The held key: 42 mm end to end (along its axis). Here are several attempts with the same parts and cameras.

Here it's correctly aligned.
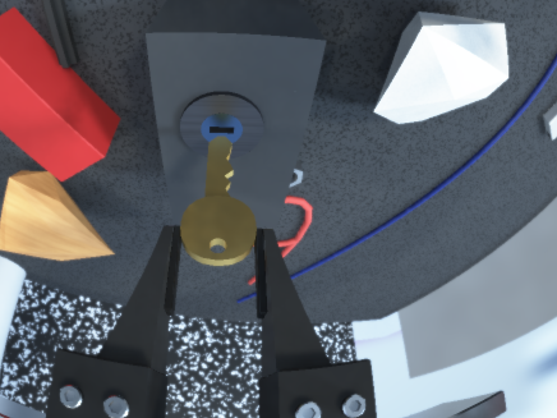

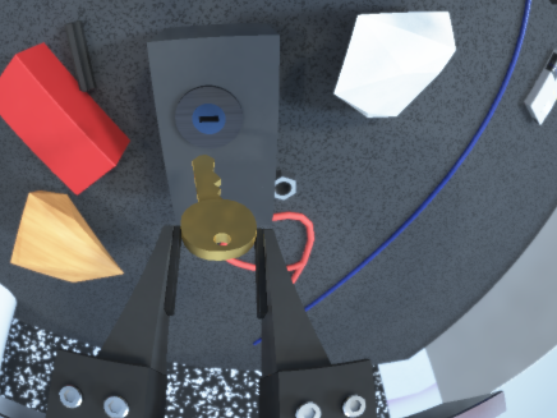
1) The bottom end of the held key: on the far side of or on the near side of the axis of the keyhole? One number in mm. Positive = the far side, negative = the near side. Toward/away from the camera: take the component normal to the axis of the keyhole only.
2
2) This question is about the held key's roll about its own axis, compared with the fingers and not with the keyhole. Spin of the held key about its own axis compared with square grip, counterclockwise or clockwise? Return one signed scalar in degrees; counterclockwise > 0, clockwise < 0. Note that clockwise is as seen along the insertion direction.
0
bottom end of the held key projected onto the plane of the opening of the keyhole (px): (208, 123)

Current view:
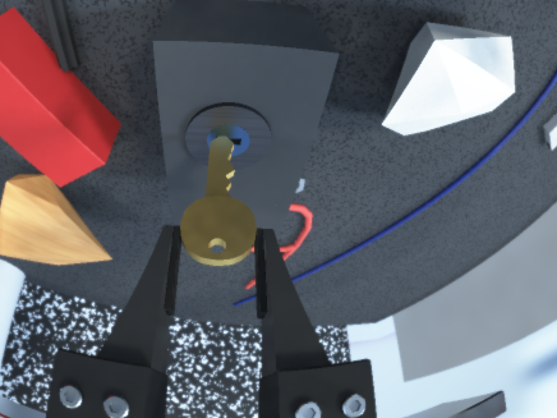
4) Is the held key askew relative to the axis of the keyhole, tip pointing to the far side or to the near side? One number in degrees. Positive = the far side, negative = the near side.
0
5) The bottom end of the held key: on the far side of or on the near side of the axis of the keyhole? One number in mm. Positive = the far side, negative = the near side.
-1
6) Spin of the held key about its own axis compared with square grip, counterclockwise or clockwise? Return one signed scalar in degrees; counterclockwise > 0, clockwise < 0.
0
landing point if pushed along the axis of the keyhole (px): (223, 138)

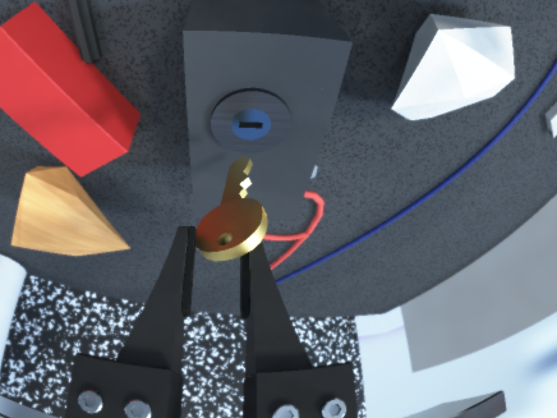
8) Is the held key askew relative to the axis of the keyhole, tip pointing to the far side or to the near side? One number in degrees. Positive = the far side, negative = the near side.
16
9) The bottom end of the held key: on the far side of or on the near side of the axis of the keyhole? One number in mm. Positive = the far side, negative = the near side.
7
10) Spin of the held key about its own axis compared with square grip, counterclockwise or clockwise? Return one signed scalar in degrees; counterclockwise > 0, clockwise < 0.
28
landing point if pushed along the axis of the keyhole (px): (241, 140)

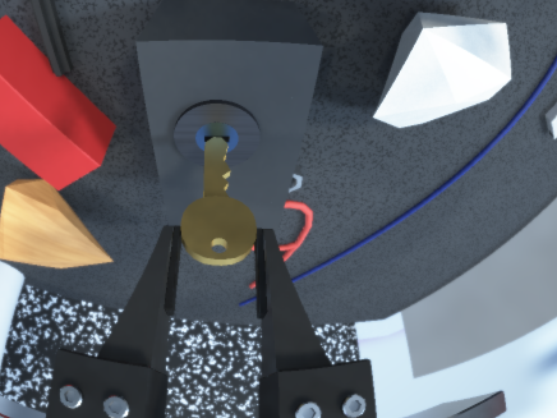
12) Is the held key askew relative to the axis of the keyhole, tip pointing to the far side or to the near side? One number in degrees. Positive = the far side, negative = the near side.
1
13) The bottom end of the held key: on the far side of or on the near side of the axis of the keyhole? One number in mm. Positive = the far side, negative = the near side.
0
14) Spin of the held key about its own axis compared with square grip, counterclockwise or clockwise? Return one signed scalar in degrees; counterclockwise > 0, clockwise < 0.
-3
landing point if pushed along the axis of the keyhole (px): (217, 138)

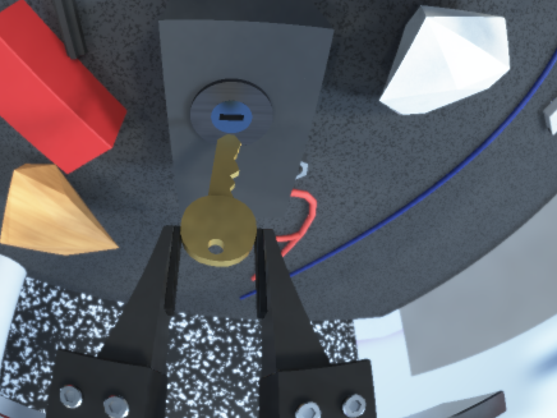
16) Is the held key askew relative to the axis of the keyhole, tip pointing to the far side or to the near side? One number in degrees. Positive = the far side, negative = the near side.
-2
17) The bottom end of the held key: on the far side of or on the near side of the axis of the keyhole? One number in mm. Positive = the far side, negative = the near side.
1
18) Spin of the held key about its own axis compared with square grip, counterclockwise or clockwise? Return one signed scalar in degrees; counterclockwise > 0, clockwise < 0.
-3
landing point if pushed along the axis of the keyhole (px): (230, 120)

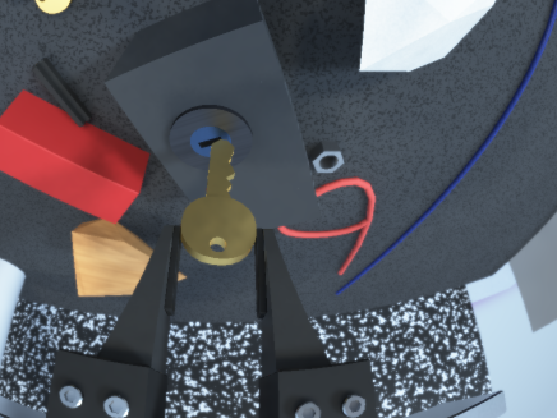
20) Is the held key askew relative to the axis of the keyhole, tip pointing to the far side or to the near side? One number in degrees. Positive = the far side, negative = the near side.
2
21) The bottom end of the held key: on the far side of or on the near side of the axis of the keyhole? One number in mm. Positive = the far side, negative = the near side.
-2
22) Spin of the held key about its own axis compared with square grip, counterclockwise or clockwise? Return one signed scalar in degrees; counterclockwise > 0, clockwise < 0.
-7
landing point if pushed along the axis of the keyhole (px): (223, 138)
